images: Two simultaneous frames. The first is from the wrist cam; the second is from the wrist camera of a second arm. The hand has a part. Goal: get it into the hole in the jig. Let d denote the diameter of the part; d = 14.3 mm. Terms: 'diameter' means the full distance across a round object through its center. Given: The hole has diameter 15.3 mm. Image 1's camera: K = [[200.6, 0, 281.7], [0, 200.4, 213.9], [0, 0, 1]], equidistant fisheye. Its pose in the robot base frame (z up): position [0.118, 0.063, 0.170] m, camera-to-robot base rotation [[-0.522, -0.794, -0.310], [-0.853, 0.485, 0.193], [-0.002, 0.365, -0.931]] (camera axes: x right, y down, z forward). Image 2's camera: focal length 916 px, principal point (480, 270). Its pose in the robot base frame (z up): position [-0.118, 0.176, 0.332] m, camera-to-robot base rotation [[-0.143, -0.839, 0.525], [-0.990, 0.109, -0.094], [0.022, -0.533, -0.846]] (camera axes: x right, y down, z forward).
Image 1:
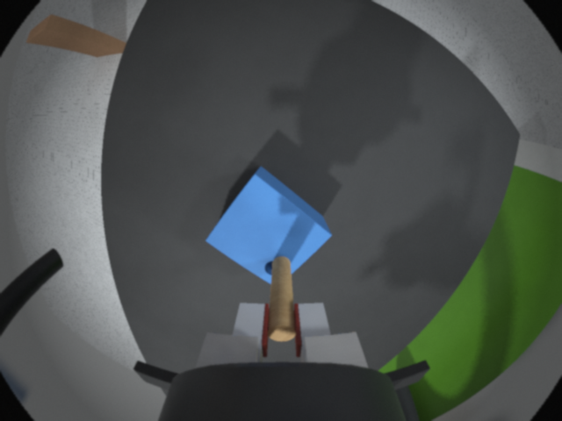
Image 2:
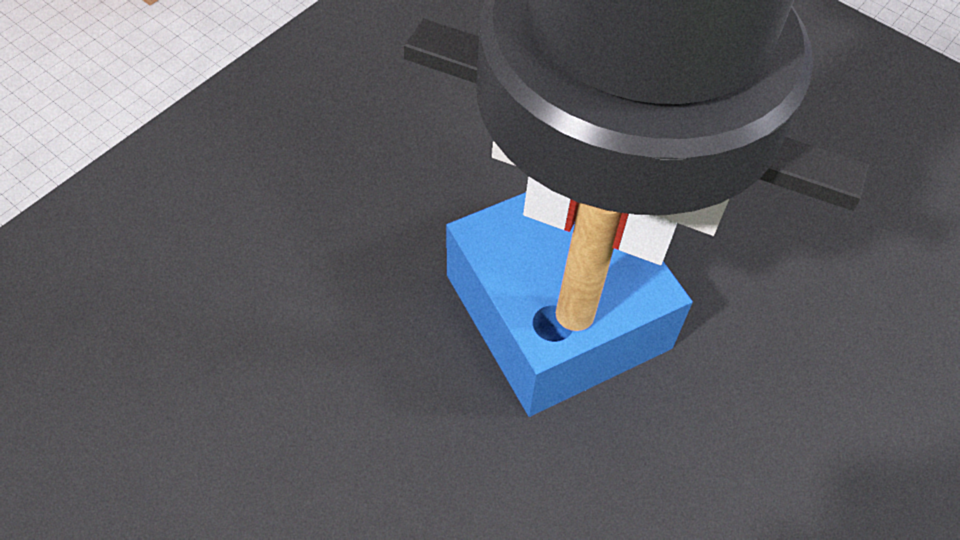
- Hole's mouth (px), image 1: (273, 268)
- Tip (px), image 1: (281, 264)
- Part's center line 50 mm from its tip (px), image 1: (281, 309)
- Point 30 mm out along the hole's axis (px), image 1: (272, 293)
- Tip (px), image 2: (575, 314)
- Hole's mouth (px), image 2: (553, 323)
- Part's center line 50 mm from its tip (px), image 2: (595, 231)
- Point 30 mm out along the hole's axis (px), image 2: (561, 280)
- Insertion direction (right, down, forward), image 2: [-0.02, 0.53, 0.85]
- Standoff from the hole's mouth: 1.9 mm
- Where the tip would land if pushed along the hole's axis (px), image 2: (574, 316)
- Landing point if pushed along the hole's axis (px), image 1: (281, 262)
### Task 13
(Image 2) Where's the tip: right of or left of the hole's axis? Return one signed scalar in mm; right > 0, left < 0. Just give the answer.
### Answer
+7.1
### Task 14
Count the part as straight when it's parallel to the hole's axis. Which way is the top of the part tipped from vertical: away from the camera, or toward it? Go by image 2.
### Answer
away
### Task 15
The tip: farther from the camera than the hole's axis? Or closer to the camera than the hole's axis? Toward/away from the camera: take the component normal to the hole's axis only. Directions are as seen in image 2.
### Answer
Farther
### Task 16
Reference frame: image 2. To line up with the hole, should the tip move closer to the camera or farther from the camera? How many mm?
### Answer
Closer, 4.6 mm
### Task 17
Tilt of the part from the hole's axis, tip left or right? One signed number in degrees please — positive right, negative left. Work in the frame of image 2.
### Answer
-1
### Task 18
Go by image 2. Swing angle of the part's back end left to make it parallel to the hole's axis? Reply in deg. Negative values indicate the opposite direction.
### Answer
+1
